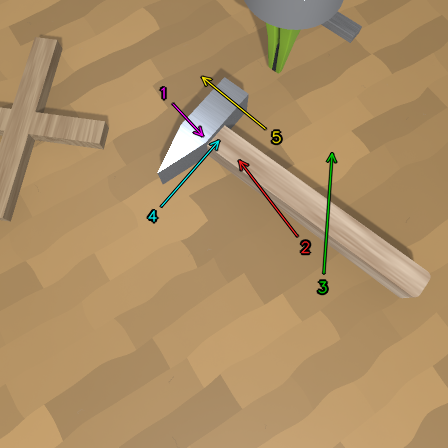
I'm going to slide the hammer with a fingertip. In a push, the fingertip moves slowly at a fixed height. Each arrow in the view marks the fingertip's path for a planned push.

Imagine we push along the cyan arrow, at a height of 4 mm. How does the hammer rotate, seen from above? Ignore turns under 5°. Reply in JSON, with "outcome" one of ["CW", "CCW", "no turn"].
{"outcome": "no turn"}
